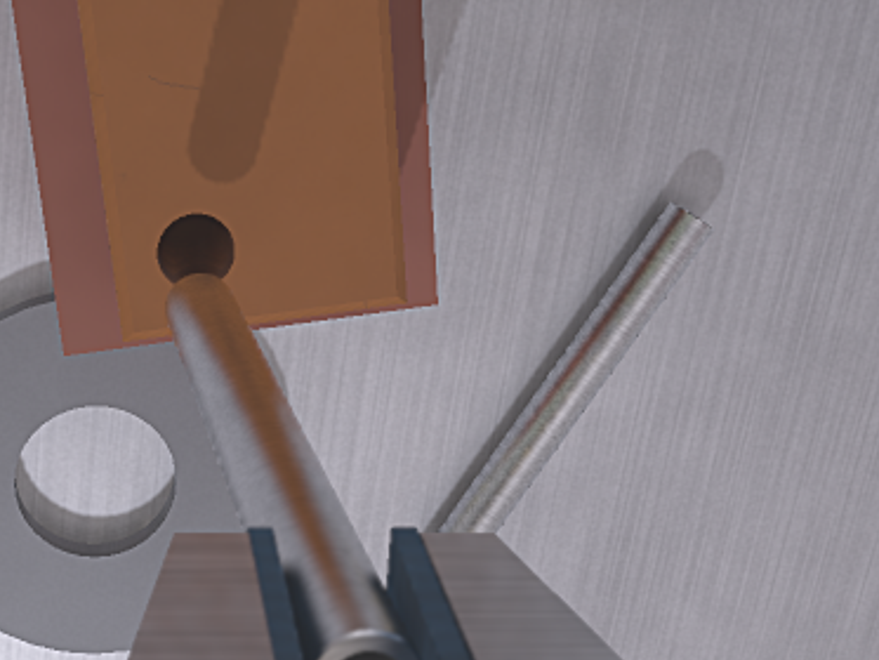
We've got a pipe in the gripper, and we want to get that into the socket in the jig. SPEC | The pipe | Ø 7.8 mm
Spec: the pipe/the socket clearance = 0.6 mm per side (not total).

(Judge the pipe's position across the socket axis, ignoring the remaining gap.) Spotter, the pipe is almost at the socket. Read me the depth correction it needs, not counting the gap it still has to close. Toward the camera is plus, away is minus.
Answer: +3.0 mm
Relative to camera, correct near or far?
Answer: Near
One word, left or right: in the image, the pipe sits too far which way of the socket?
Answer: left
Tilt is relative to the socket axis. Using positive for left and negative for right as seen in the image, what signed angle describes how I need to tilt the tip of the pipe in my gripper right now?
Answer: -2.1°
